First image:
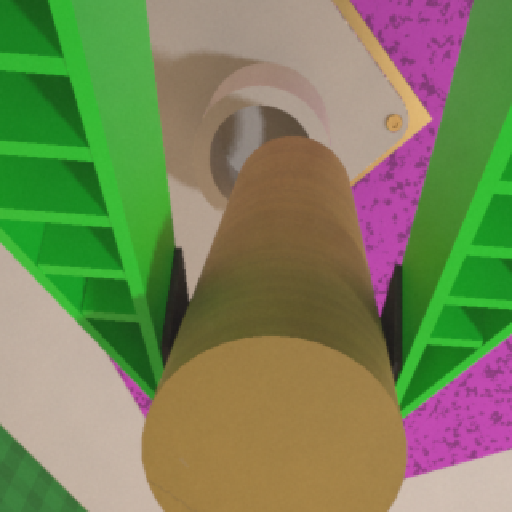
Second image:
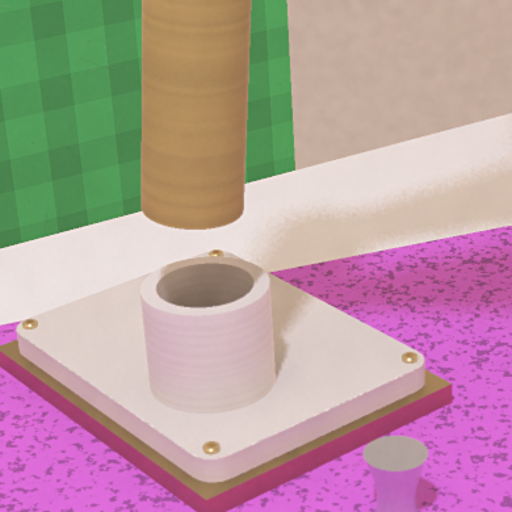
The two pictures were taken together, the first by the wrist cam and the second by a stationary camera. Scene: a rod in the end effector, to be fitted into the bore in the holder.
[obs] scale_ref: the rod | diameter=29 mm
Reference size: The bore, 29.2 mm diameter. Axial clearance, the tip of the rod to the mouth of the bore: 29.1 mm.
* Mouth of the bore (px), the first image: (261, 162)
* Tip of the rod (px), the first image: (293, 198)
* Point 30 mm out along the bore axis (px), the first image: (255, 197)
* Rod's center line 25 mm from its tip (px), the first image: (291, 225)
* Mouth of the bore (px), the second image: (205, 285)
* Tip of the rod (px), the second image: (192, 207)
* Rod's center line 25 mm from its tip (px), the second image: (194, 125)
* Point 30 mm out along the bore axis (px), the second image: (197, 192)
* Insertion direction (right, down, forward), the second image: [0.05, 0.88, 0.47]
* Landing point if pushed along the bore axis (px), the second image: (200, 299)
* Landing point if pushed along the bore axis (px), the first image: (295, 164)

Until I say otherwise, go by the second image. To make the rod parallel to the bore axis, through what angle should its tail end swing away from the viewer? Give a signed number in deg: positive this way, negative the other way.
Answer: 1

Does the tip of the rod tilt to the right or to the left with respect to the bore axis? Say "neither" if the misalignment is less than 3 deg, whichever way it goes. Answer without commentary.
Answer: Left

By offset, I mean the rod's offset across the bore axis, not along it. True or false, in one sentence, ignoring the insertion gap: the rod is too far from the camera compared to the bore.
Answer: False, it is not too far from the camera.

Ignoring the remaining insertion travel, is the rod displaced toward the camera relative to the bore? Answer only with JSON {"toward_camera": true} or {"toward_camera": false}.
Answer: {"toward_camera": true}
